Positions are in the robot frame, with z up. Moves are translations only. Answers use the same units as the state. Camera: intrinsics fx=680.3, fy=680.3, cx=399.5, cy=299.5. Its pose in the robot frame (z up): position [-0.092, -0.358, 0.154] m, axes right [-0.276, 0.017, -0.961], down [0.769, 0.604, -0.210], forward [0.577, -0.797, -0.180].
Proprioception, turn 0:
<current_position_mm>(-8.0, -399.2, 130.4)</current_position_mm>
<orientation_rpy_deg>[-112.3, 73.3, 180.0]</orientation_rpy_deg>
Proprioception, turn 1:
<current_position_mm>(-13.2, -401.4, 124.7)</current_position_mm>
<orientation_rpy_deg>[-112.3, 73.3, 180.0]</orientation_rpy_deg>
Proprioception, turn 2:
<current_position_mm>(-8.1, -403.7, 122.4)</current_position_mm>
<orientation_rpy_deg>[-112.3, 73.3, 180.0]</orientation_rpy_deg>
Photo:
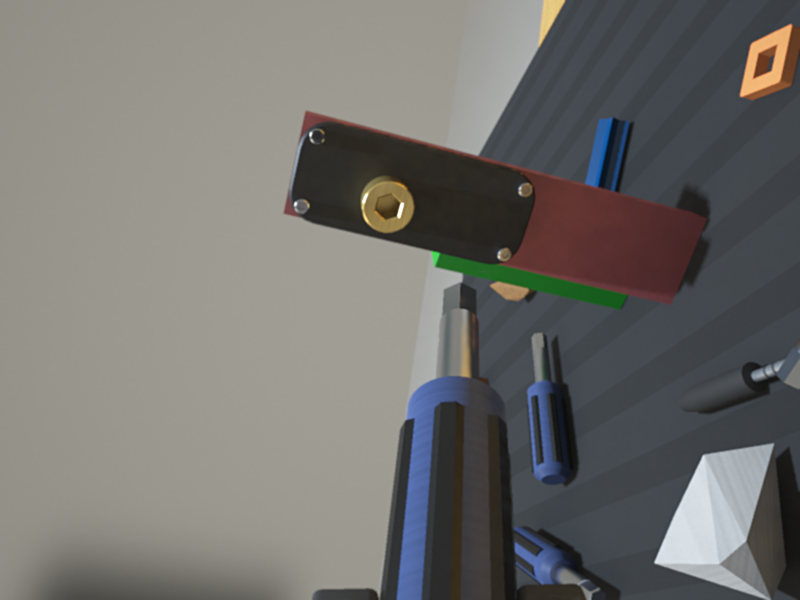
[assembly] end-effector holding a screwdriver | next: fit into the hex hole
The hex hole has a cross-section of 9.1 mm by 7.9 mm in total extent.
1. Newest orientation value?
[-112.3, 73.3, 180.0]

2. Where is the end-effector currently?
(-8.1, -403.7, 122.4)

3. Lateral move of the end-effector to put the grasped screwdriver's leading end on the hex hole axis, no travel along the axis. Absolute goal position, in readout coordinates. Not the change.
(-6.5, -403.2, 130.4)
